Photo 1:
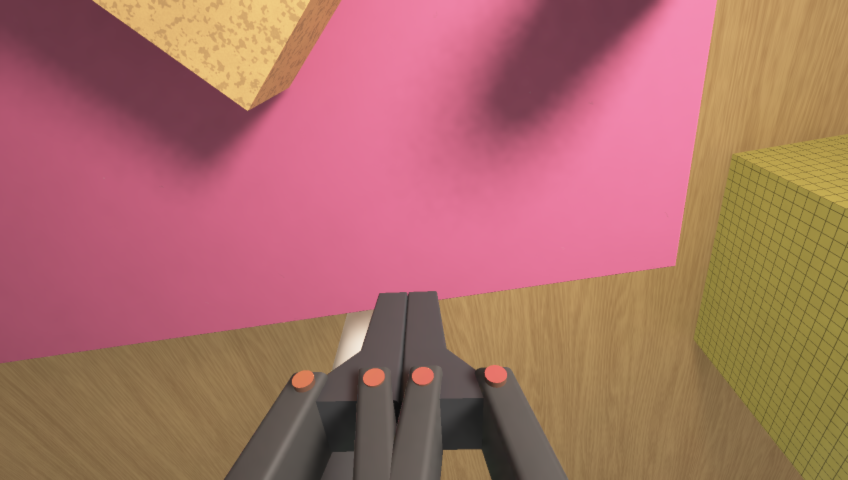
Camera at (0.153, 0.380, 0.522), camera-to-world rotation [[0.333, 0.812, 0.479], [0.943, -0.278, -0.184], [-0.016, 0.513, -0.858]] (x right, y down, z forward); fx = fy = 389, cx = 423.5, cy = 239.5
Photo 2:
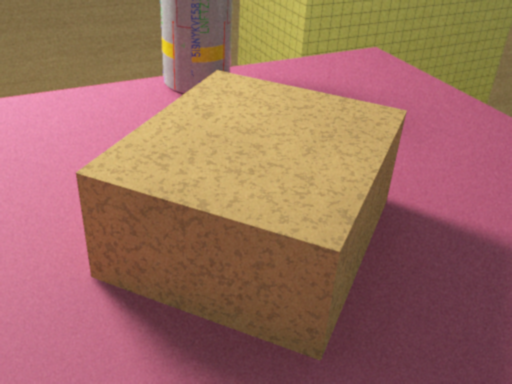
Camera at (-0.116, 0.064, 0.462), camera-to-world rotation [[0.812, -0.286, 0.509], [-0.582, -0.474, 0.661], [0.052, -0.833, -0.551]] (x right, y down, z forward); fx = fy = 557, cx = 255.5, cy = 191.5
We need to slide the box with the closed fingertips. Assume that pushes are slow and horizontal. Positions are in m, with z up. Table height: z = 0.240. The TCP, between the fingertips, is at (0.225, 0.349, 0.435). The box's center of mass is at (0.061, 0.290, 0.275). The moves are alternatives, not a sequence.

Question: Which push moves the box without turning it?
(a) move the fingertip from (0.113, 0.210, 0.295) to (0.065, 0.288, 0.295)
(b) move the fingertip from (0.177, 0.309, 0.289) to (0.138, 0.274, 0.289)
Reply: (a)

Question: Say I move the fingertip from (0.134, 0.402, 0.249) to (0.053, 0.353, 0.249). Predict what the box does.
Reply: It slides, and turns counterclockwise by about 25° (seen from above).

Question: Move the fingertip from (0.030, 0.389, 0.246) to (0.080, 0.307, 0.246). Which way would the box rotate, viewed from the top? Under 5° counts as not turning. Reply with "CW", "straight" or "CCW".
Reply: CW

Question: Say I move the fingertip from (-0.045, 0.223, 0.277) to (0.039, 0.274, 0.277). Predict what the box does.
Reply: It slides along with almost no turn.
